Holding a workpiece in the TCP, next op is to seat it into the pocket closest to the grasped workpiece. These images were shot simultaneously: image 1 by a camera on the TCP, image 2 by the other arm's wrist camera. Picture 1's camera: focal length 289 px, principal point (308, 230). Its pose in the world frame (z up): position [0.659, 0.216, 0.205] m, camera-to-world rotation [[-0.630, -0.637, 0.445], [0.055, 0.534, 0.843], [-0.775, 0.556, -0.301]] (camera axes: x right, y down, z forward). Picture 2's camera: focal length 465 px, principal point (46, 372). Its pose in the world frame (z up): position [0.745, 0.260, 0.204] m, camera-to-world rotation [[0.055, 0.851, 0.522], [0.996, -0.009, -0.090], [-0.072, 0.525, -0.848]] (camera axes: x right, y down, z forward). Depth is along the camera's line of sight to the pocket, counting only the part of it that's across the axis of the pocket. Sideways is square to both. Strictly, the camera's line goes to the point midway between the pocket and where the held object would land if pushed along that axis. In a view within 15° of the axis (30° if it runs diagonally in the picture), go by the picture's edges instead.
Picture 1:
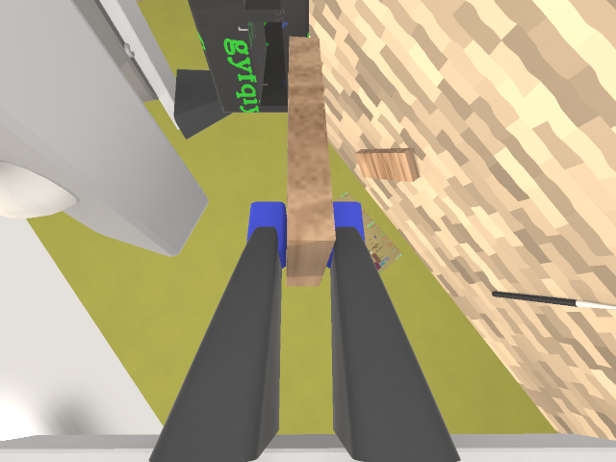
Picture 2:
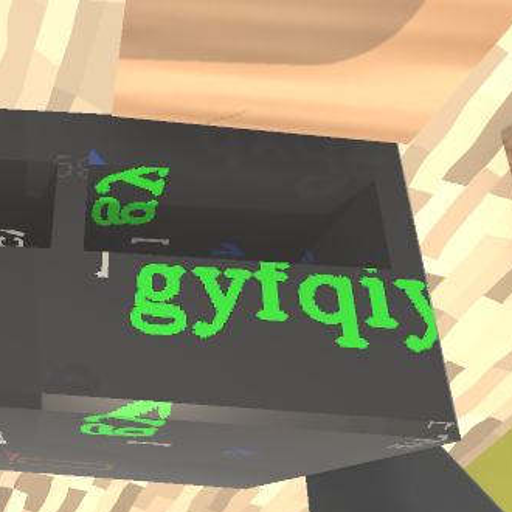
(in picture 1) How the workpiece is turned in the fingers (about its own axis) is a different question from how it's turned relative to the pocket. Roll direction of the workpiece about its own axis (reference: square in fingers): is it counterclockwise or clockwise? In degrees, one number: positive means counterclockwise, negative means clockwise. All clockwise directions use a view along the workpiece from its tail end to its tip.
-4

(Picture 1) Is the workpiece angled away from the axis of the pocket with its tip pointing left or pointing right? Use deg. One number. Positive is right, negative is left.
-1

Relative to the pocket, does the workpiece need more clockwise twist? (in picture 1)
No.

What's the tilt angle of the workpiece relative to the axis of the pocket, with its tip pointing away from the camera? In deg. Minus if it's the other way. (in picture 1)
+1

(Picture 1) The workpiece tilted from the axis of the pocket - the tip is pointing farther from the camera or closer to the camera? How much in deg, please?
farther, 1°
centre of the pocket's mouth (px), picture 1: (269, 69)
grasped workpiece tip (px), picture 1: (301, 80)
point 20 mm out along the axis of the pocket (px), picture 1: (266, 104)
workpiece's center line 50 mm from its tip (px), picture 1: (304, 182)
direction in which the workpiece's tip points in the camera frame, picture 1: [-0.03, -0.88, 0.48]
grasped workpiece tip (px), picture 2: (255, 97)
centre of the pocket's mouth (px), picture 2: (232, 214)
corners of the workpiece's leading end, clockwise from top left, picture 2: (120, 54), (396, 77), (407, 145), (111, 117)
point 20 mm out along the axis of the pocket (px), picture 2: (334, 37)
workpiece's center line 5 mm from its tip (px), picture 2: (274, 53)
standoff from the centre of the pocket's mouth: 4.6 mm
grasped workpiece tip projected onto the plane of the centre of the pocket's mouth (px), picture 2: (240, 130)
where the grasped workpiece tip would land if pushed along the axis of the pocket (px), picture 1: (301, 72)
